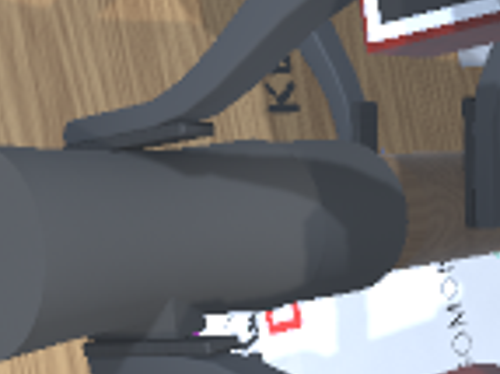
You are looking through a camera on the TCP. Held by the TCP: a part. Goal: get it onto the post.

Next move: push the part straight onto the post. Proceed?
Yes. It's lined up and straight, so guide it straight on.
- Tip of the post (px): (374, 213)
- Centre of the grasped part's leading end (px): (340, 216)
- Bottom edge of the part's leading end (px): (349, 292)
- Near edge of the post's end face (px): (427, 208)
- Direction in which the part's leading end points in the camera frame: [0.73, -0.02, 0.69]
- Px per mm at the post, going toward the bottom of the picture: 5.8
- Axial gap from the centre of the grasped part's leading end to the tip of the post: 10.3 mm
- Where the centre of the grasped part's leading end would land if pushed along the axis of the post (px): (374, 212)
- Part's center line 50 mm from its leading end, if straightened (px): (128, 238)
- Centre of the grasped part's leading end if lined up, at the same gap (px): (340, 217)
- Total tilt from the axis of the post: 0 degrees
